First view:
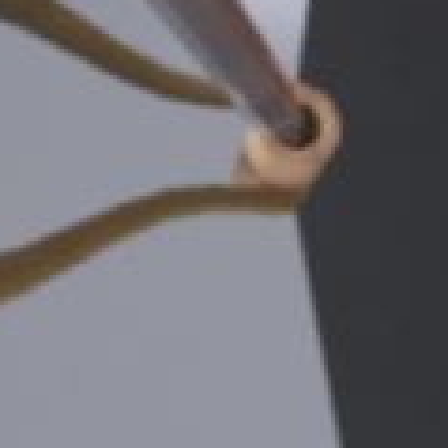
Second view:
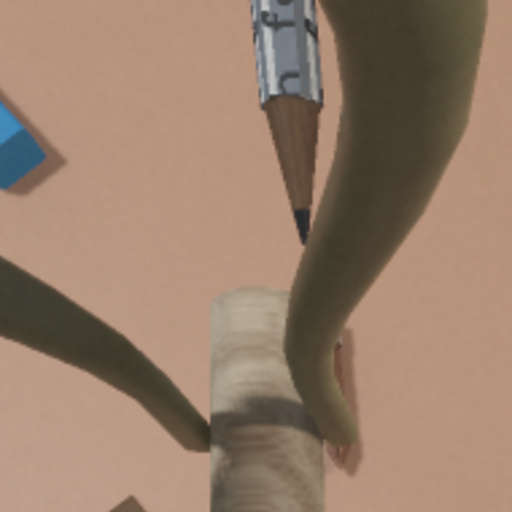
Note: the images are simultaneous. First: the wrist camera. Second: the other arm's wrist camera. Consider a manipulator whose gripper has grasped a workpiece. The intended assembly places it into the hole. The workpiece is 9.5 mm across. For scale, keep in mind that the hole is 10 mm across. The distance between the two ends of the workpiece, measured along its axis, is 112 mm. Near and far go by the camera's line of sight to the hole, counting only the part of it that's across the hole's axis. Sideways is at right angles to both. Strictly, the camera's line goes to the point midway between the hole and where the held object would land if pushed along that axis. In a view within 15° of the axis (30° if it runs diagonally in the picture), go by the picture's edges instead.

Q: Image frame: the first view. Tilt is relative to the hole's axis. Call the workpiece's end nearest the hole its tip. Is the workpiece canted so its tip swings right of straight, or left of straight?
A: Right

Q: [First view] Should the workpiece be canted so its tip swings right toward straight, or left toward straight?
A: Left

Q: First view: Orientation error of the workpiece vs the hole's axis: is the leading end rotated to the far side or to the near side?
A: Far side

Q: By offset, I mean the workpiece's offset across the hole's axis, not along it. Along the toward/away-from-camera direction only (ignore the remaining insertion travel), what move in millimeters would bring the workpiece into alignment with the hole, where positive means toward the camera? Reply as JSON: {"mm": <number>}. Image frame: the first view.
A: {"mm": -6.4}

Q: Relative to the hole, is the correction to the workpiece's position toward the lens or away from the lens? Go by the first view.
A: Away from the lens

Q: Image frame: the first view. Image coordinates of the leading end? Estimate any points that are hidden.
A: [298, 142]

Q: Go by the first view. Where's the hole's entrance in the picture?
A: [298, 124]

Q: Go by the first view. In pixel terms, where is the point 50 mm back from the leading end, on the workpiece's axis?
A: [230, 49]

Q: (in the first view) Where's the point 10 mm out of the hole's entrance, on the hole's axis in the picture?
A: [305, 109]

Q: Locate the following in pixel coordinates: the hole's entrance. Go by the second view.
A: [266, 313]

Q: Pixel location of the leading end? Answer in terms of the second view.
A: [304, 244]

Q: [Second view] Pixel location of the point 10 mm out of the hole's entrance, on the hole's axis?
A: [266, 252]

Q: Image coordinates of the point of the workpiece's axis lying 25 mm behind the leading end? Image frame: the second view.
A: [287, 59]

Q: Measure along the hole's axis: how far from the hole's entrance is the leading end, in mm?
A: 10.0 mm

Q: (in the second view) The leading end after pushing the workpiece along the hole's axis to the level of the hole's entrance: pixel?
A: [305, 307]

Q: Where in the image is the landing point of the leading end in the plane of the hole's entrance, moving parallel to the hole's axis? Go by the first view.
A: [291, 156]

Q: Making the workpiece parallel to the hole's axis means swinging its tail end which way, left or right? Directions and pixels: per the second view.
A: Right

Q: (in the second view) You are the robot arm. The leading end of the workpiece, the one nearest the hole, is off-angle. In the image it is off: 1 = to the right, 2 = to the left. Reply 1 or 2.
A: 1
